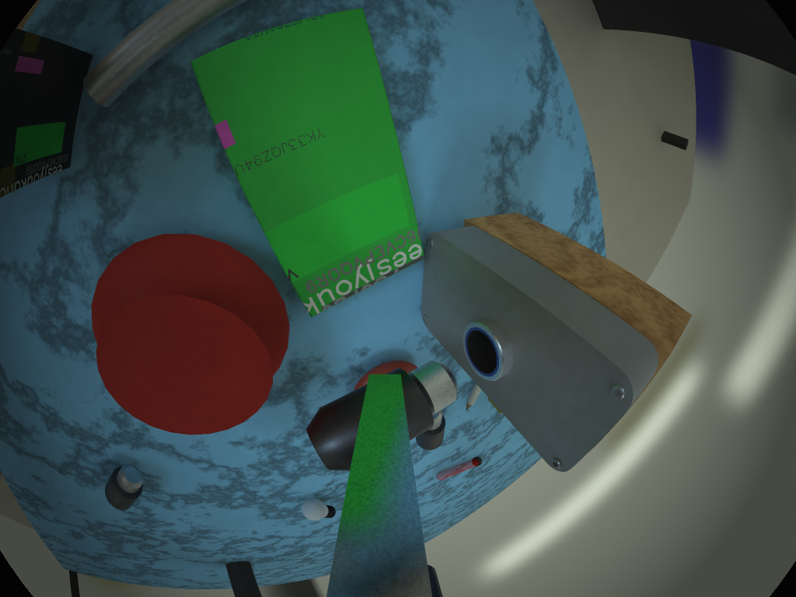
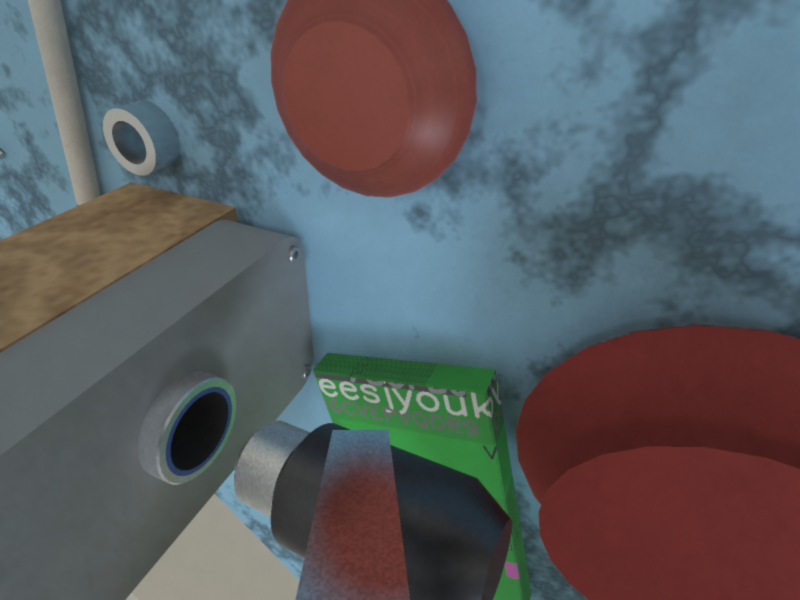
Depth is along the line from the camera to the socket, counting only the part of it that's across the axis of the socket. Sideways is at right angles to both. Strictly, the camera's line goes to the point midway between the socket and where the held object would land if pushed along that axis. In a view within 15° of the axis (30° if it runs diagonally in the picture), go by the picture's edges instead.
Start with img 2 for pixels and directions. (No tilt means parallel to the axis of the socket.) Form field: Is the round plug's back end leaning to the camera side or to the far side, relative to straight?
The back end leans 7.6° to the camera side.
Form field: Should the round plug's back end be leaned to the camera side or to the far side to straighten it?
The back end should be leaned 7.6° to the far side.
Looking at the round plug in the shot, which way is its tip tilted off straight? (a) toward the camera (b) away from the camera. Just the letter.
b
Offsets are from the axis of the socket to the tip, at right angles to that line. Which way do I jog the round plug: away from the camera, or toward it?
away
